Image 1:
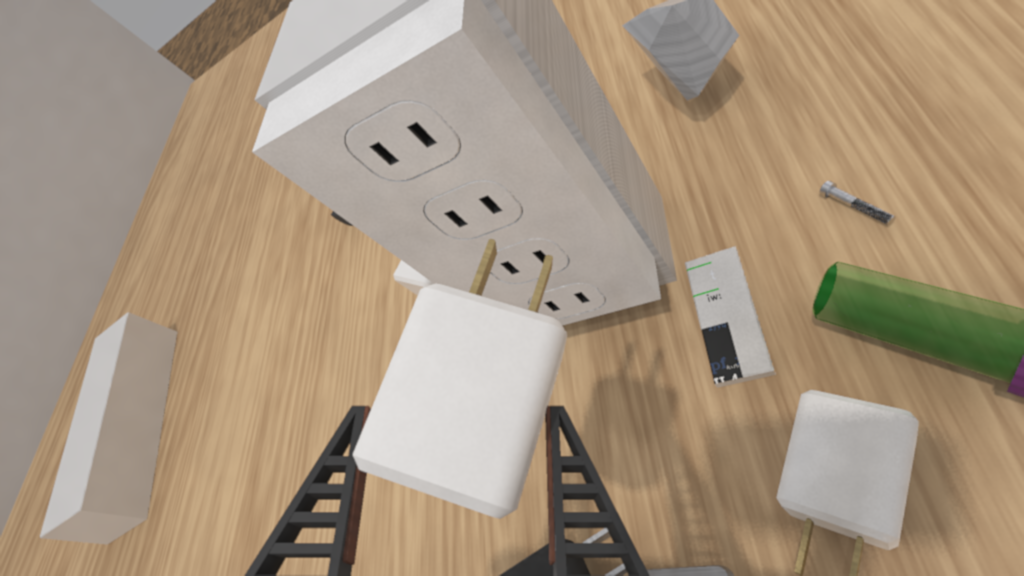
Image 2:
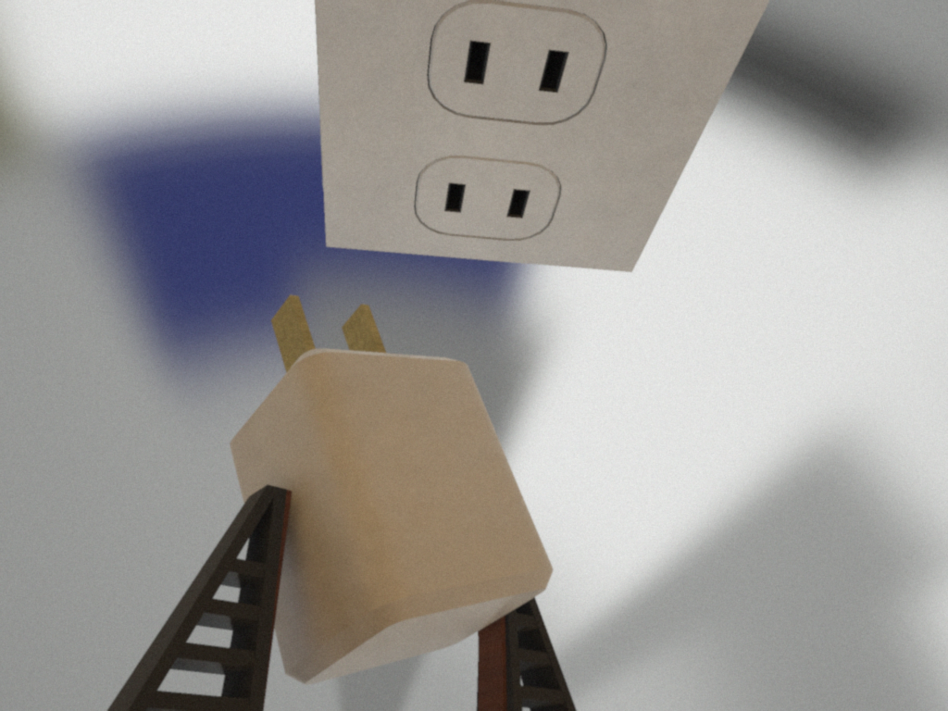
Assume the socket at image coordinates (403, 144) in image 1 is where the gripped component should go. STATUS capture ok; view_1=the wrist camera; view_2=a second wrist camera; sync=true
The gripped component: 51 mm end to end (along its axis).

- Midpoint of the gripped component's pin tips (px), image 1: (521, 252)
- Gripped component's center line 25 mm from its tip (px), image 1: (483, 360)
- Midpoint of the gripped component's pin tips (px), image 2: (320, 310)
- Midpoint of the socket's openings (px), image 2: (486, 201)
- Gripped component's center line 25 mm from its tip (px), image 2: (367, 451)
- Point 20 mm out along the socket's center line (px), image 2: (487, 281)
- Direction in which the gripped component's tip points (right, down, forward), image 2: [-0.35, -0.82, 0.44]
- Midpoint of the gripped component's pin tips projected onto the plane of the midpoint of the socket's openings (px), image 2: (341, 141)
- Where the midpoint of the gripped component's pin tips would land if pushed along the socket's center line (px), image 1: (520, 131)
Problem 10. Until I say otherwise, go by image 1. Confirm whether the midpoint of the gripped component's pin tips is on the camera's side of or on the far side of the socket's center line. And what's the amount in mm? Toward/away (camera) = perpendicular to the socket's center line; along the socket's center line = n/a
8.6 mm to the camera's side
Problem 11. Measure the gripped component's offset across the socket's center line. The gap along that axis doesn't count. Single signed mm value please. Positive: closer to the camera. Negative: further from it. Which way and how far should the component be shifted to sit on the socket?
-8.6
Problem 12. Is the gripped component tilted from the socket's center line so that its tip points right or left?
Right
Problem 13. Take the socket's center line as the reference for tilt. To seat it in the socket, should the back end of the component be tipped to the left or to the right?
right
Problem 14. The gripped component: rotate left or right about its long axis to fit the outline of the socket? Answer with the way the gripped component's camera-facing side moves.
Left
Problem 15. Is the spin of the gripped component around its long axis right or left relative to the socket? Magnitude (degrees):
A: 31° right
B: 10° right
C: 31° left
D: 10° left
A
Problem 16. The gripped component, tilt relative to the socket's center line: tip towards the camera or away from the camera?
Towards
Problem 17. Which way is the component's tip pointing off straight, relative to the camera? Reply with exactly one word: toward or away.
toward
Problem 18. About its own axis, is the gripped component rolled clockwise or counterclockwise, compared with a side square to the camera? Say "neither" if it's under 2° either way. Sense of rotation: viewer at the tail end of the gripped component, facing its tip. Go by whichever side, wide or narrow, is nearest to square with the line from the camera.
Counterclockwise
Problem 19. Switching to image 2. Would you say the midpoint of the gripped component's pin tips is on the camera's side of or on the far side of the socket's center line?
Camera's side
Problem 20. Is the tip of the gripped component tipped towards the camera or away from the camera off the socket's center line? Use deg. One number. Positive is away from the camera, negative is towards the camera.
-1
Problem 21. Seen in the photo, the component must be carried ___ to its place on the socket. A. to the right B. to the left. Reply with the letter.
A
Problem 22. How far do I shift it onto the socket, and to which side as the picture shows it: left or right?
27.9 mm to the right
